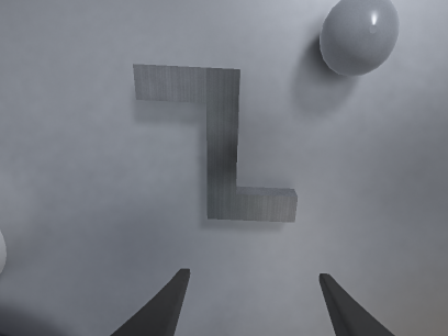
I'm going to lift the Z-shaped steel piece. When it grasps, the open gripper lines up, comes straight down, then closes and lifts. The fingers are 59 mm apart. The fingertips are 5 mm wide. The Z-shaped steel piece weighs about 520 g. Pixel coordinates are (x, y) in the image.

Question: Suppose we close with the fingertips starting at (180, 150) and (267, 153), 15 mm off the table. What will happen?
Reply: It's held firmly, and lifts cleanly.
